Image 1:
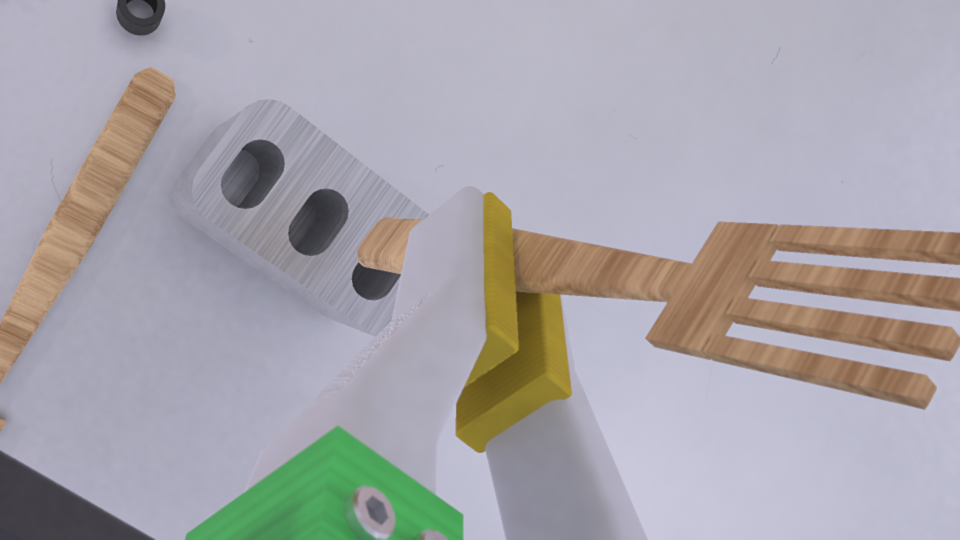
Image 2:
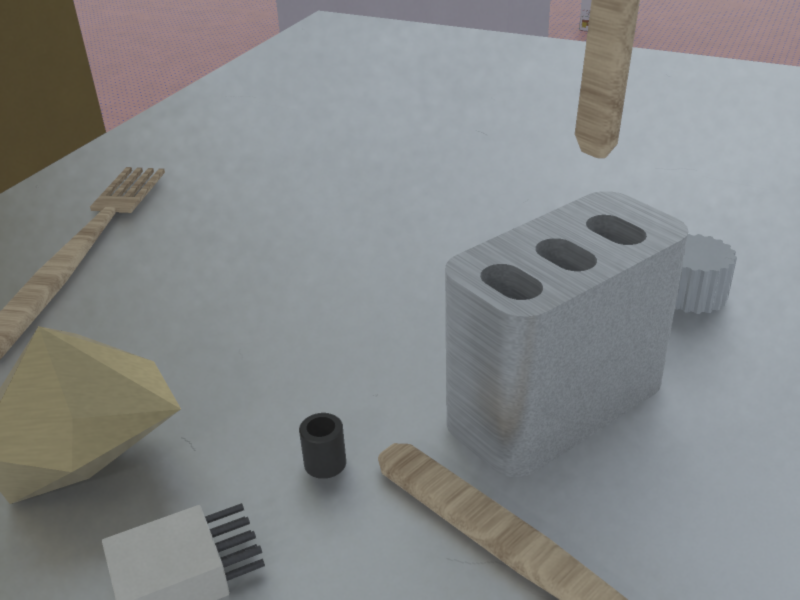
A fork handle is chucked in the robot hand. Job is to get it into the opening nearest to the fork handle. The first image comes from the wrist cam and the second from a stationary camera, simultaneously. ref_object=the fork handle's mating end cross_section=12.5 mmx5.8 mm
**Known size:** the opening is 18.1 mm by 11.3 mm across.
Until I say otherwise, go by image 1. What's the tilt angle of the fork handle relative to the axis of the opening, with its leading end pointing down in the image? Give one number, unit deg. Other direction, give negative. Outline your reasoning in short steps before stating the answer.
Leading end at (371, 241)
50 mm back along its center line: (478, 255)
If it were straight, that would be at (452, 247)
The difference has a component of 8.8 px down in the image
At about 5.65 px/mm, that's 8.8 / 5.65 = 1.6 mm
Its back end leans asin(1.6 / 50) = 2° that way, so its leading end points up in the image
=> -2
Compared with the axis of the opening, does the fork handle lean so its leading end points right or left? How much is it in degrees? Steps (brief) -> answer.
Leading end at (371, 241)
50 mm back along its center line: (478, 255)
If it were straight, that would be at (452, 247)
The difference has a component of 26.9 px right
At about 5.23 px/mm, that's 26.9 / 5.23 = 5.1 mm
Its back end leans asin(5.1 / 50) = 6° that way, so its leading end points left
=> 6° left
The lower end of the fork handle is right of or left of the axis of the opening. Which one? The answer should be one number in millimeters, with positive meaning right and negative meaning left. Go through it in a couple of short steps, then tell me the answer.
Leading end at (371, 241), opening at (318, 222)
Gap along the axis ≈ 27.2 mm
Pushed straight in, it lands at (340, 239)
Its miss has a component of 21.3 px right
Scale that way ≈ 3.92 px/mm
Offset = 21.3 / 3.92 = 5.4 mm
=> 5.4
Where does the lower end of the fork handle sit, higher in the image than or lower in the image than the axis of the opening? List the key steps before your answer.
Leading end at (371, 241), opening at (318, 222)
Gap along the axis ≈ 27.2 mm
Pushed straight in, it lands at (340, 239)
Its miss has a component of 17.2 px down in the image
Scale that way ≈ 4.0 px/mm
Offset = 17.2 / 4.0 = 4.3 mm
=> Lower
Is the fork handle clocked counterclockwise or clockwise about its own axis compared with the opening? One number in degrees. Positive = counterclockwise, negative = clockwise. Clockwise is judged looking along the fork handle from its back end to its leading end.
-2
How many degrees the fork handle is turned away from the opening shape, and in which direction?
2° clockwise
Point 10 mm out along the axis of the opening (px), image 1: (328, 222)
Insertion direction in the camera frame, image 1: [-0.39, -0.04, 0.92]
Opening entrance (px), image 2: (565, 254)
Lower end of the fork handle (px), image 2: (593, 153)
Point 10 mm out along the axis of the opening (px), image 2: (568, 221)
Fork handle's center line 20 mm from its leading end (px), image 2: (604, 74)
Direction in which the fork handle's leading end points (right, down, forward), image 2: [-0.02, 0.87, 0.50]
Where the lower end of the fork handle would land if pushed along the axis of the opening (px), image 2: (584, 245)
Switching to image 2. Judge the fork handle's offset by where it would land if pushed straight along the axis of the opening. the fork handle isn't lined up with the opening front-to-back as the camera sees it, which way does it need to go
forward, toward the camera
